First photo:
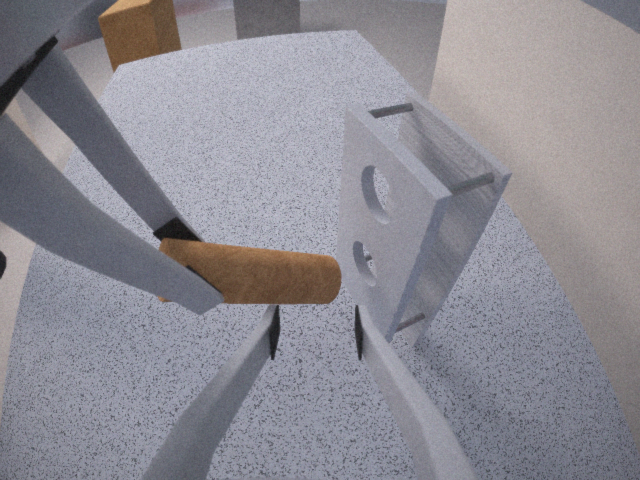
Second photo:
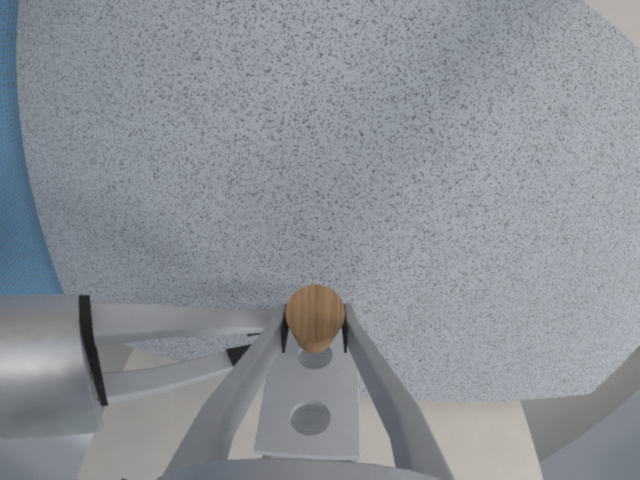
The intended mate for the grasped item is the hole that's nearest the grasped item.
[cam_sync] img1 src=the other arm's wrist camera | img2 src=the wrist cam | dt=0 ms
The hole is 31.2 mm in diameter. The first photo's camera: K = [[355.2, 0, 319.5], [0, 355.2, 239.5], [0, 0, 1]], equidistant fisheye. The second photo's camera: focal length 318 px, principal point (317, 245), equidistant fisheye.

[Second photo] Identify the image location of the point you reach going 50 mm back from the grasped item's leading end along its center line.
(314, 326)
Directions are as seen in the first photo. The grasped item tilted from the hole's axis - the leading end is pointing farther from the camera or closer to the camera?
farther
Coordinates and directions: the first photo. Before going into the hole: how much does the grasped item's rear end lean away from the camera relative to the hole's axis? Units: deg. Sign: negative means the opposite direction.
-28.0
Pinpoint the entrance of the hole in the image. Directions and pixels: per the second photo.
(314, 354)
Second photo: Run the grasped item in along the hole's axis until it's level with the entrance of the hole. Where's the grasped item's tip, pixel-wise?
(314, 355)
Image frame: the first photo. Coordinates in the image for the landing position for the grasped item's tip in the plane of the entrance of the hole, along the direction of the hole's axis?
(364, 263)
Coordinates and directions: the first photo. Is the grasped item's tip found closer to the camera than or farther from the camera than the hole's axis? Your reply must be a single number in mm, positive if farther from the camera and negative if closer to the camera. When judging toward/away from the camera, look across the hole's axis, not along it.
-0.4
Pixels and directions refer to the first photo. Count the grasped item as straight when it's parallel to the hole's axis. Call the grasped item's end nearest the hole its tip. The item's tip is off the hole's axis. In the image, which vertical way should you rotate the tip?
Up
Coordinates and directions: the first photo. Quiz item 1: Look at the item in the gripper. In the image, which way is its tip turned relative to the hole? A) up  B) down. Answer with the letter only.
B
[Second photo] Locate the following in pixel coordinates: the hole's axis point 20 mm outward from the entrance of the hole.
(314, 340)
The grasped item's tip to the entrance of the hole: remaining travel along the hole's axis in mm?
28.0 mm
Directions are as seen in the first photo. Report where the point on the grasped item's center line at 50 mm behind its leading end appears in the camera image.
(253, 275)
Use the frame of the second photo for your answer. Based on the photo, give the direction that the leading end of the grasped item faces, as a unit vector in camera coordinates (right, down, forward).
[-0.02, 0.39, 0.92]
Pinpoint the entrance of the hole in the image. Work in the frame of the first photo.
(364, 263)
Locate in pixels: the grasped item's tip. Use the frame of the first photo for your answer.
(325, 279)
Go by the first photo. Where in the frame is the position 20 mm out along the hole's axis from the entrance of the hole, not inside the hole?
(336, 275)
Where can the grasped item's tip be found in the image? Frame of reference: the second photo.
(314, 335)
